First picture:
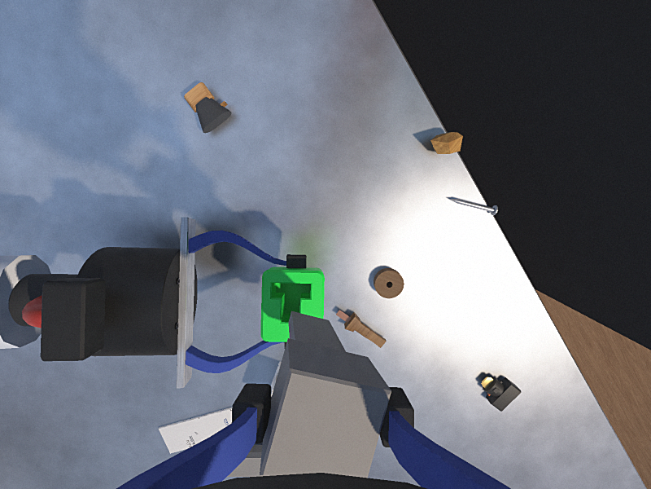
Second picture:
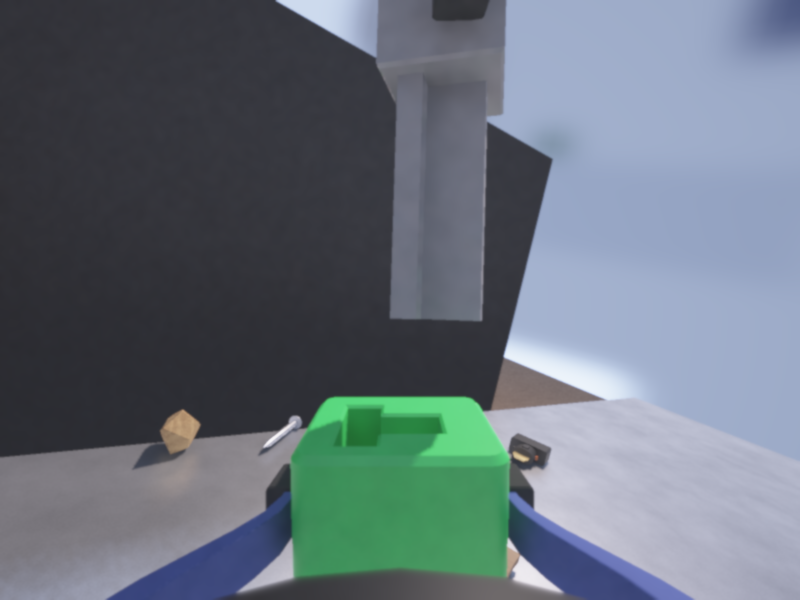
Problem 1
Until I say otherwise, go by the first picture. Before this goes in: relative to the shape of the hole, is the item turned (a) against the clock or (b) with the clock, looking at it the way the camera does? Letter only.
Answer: b

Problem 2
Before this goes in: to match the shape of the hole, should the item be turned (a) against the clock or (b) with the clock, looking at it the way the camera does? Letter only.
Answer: a

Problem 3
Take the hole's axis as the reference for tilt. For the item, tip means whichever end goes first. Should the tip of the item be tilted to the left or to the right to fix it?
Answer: The tip should be tilted to the right.

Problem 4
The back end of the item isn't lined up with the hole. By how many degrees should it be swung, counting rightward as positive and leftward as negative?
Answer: -5°

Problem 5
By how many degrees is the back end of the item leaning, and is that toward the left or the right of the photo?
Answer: 5°, toward the right.

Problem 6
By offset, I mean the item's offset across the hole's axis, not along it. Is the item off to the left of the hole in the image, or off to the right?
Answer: It's off to the right.

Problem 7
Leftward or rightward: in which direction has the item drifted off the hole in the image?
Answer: Rightward

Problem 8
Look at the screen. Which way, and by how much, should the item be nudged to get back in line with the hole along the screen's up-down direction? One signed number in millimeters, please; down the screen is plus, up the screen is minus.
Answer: -15.9 mm

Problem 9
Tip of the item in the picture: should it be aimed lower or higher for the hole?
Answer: lower

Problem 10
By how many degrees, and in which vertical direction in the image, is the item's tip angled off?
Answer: 2° up
